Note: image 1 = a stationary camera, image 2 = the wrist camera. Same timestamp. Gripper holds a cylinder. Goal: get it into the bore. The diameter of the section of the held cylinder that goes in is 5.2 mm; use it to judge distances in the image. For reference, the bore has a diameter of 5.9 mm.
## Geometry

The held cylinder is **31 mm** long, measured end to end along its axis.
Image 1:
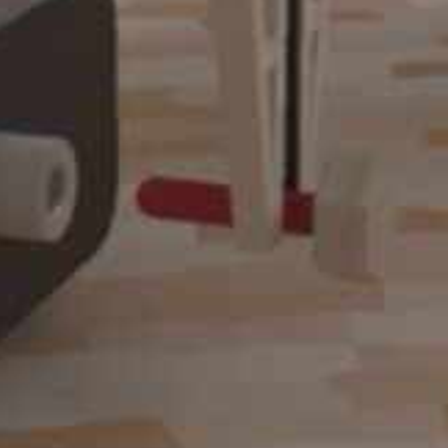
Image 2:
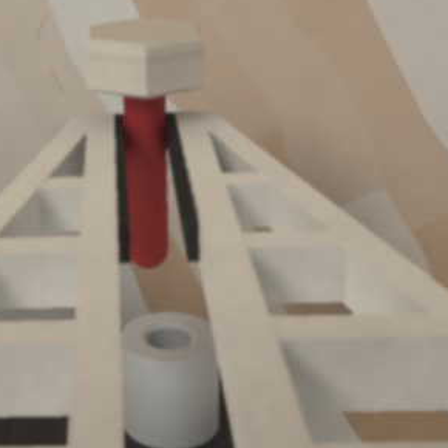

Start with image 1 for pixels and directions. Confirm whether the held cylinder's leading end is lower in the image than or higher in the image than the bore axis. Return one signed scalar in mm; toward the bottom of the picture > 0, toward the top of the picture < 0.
0
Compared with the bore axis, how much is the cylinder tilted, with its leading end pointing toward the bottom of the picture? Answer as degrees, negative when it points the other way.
0
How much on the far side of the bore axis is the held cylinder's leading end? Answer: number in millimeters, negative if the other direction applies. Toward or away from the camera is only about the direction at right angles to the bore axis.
2
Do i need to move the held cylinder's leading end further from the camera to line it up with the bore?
No
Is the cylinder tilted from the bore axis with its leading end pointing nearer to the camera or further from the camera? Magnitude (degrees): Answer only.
0°
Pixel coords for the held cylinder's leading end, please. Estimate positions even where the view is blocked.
[136, 195]
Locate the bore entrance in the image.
[57, 190]
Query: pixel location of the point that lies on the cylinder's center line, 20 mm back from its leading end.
[293, 212]
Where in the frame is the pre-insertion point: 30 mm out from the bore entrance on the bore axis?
[291, 216]
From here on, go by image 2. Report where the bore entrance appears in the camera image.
[168, 335]
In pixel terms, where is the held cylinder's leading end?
[148, 266]
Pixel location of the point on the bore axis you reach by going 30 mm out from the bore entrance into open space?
[164, 112]
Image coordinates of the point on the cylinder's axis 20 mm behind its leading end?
[144, 115]
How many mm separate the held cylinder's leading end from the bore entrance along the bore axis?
10 mm
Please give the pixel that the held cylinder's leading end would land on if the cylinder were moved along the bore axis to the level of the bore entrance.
[150, 334]
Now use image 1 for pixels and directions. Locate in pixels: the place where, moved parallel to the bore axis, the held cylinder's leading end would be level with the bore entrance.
[64, 187]
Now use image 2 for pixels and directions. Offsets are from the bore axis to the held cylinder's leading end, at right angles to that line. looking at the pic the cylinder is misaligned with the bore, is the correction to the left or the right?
to the right
